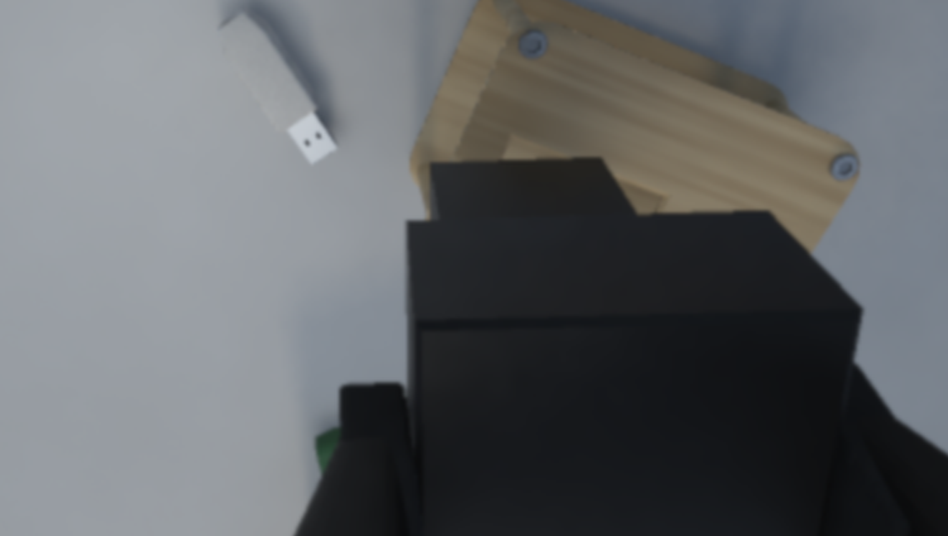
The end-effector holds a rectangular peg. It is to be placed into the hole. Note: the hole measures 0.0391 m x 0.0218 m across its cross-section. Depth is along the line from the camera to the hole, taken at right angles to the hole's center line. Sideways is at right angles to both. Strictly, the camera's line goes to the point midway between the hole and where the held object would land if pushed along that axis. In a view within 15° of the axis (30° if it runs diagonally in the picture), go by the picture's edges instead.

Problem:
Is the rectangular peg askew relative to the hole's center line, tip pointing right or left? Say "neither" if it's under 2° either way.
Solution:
neither
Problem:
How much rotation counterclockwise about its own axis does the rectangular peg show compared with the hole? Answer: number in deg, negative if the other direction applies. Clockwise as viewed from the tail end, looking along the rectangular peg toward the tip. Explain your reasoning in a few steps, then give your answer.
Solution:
Across its tip, its midline runs from (435, 201) to (591, 196)
Matched to the hole, that would run from (441, 171) to (583, 226)
So it's rolled about 23° counterclockwise
=> 23
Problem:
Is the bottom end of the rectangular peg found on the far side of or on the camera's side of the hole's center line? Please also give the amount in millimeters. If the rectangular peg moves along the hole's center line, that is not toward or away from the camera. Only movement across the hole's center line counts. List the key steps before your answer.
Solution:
Tip at (513, 199), hole at (568, 210)
Gap along the axis ≈ 19.8 mm
Pushed straight in, it lands at (499, 168)
Its miss has a component of 68.7 px towards the camera
Scale that way ≈ 4.0 px/mm
Offset = 68.7 / 4.0 = 17.2 mm
=> 17.2 mm to the camera's side
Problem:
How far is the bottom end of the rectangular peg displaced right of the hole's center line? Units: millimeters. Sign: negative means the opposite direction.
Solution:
-9.6
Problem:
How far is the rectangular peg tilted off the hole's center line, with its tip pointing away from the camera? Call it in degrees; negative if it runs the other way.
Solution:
4
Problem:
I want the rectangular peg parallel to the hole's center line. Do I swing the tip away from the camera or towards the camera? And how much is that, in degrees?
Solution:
4° towards
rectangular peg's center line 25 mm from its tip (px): (527, 239)
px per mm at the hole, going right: 4.4
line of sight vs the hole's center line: 25°
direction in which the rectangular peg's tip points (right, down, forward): [0.05, -0.45, 0.89]
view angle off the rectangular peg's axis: 19°
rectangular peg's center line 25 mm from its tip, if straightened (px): (533, 245)
